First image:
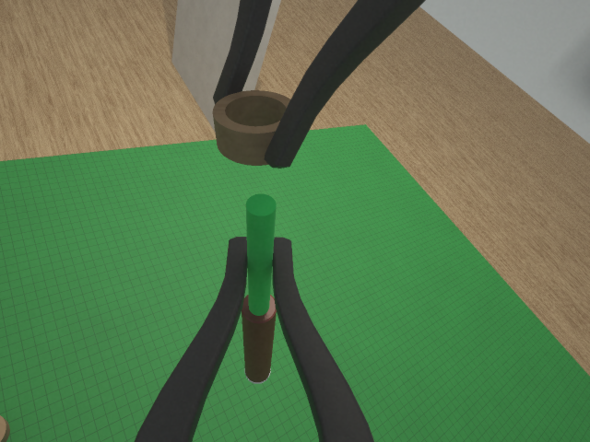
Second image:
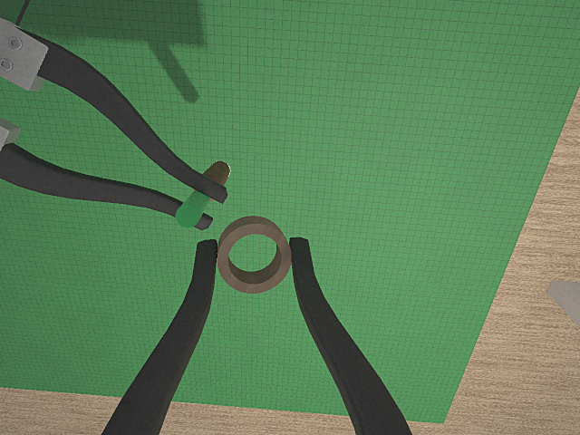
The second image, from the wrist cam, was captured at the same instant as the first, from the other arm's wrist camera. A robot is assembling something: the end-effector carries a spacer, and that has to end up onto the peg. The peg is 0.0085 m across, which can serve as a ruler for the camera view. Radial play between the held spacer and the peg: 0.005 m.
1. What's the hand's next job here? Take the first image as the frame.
Swing the spacer's back end 2° right and 4° toward the camera, pivoting on its leading end. Shift the spacer 26.4 mm toward the camera. Then push it straight on.
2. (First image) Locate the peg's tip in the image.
x=261, y=204
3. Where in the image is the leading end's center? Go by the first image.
x=257, y=142
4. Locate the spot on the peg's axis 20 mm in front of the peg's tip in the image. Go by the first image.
x=262, y=147
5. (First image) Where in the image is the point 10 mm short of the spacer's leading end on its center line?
x=256, y=113
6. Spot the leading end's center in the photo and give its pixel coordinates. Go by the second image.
x=252, y=248
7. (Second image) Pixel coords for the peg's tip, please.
x=187, y=216
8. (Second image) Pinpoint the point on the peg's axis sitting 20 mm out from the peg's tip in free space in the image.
x=176, y=232
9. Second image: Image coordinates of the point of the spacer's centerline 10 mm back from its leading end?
x=254, y=258
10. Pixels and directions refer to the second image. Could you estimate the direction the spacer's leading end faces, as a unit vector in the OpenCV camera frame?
[-0.19, -0.25, 0.95]
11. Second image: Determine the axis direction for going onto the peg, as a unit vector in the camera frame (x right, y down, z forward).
[-0.11, -0.25, 0.96]
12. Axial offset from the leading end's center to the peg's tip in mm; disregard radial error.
1.2 mm
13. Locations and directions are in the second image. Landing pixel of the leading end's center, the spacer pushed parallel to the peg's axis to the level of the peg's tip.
x=252, y=247
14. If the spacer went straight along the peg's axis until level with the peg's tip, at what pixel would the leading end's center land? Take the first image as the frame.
x=257, y=145
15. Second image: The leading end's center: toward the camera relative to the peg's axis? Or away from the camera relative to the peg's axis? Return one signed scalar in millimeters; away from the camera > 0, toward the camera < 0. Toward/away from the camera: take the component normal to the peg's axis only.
5.0
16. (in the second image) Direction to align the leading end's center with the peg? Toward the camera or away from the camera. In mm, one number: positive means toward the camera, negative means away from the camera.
5.0
